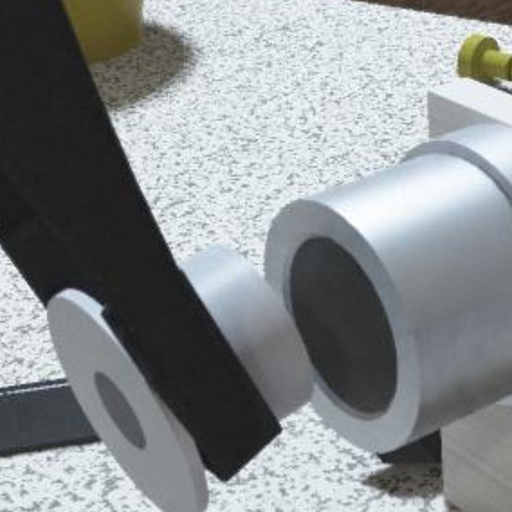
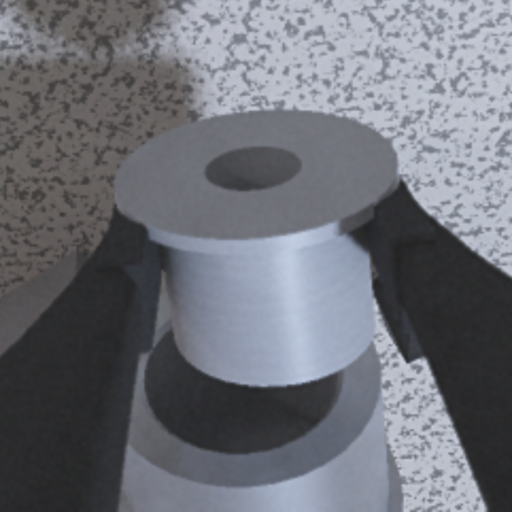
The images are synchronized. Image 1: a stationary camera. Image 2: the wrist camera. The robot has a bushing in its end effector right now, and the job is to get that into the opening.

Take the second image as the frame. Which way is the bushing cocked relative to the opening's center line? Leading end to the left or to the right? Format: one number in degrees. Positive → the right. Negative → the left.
0
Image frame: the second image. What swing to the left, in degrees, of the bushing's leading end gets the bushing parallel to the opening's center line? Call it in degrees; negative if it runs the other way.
0
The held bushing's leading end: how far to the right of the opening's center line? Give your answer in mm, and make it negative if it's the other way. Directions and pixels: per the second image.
5.6
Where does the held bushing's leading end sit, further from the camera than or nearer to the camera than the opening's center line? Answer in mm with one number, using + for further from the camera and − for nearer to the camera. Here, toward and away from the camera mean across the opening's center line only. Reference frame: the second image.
-2.1
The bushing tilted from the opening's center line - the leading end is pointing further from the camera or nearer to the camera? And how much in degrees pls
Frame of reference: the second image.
12 deg nearer
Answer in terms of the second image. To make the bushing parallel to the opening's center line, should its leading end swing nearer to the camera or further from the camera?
further
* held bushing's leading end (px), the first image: (256, 325)
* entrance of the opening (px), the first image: (337, 327)
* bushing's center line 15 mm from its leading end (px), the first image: (171, 378)
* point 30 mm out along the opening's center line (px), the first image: (160, 399)
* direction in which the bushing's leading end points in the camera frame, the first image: [0.76, -0.47, 0.45]
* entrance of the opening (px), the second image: (238, 369)
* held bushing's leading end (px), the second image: (273, 323)
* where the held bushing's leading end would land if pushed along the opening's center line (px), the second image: (279, 377)
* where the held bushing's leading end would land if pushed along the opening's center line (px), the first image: (314, 302)
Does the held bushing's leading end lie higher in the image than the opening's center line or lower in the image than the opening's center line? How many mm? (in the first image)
4.7 mm higher
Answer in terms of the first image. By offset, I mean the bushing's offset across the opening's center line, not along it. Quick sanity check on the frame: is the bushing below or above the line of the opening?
Above
